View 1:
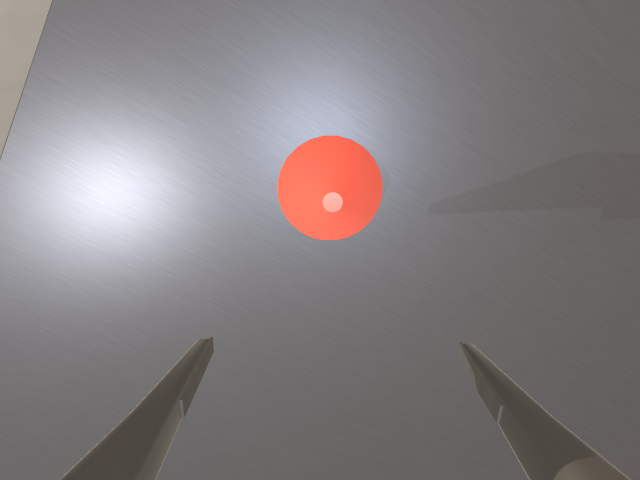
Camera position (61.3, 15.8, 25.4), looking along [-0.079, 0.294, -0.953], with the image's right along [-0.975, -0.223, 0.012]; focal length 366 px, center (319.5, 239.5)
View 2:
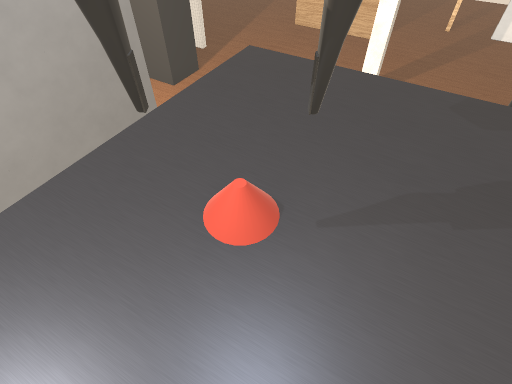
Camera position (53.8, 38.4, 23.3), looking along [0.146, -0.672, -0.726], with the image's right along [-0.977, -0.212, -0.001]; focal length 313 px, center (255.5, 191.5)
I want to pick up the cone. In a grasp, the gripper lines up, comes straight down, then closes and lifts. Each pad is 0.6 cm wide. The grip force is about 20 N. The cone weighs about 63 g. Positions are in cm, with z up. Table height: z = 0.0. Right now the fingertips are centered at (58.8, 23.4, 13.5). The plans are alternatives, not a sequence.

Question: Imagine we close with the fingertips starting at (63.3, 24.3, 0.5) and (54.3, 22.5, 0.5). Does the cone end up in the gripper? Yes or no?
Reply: No

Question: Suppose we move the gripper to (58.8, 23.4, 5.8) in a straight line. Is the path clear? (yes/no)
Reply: yes

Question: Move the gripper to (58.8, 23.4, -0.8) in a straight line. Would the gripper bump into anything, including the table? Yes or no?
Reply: Yes

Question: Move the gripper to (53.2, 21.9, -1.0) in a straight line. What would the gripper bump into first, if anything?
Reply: The cone
